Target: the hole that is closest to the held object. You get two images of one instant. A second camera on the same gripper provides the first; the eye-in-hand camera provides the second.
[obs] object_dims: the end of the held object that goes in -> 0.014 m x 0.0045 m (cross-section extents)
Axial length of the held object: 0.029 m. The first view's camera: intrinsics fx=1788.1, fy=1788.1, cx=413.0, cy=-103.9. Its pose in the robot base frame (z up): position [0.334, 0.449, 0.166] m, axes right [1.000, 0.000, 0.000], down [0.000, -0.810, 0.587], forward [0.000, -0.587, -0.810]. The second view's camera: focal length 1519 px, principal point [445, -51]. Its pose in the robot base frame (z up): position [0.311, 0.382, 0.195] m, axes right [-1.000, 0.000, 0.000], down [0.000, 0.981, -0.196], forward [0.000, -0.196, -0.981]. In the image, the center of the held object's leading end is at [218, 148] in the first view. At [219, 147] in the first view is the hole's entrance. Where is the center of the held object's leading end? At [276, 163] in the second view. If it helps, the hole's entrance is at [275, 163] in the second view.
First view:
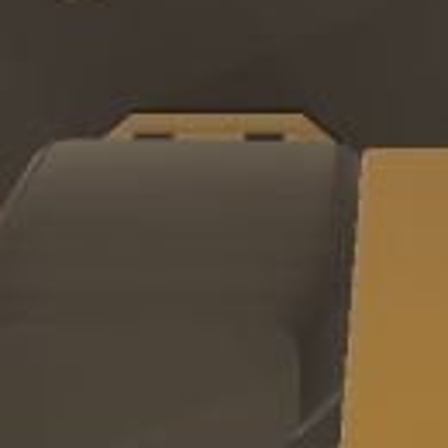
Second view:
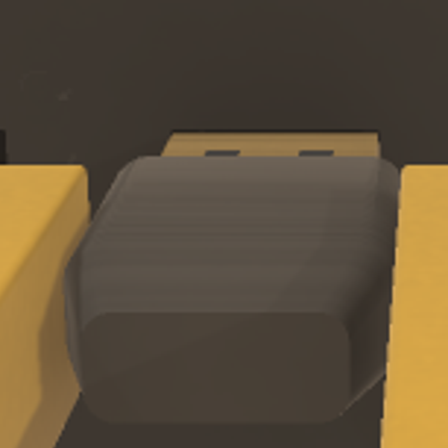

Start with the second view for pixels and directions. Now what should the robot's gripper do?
It's lined up and straight, so guide it straight in.
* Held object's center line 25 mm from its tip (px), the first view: [156, 345]
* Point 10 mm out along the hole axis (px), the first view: [199, 213]
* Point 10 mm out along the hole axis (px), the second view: [258, 219]
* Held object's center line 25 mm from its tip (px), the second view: [227, 331]
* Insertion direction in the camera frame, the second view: [0.00, -0.21, 0.98]
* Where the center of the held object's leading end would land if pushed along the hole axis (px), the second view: [277, 162]
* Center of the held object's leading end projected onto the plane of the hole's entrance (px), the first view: [218, 147]
